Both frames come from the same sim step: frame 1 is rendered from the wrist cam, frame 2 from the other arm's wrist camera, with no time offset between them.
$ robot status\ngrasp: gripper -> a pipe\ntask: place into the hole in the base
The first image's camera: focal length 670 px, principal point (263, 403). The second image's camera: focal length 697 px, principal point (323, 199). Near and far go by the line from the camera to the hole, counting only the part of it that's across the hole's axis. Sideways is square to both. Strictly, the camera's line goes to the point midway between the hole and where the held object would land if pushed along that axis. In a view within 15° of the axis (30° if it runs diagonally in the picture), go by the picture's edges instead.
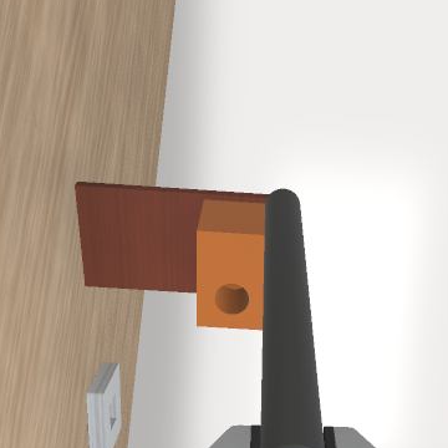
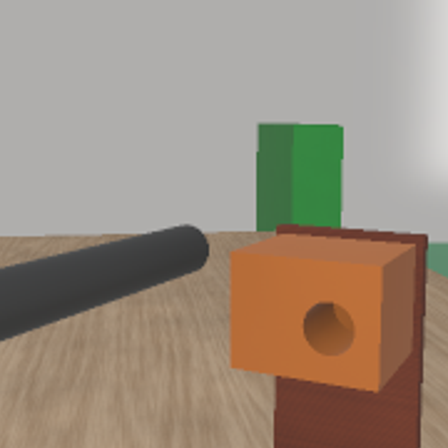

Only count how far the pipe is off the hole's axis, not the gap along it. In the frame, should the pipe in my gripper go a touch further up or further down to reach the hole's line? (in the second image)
down

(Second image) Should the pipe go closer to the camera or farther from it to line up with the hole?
Closer

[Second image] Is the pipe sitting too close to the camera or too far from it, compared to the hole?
Too far

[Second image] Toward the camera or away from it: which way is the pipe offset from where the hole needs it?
Away
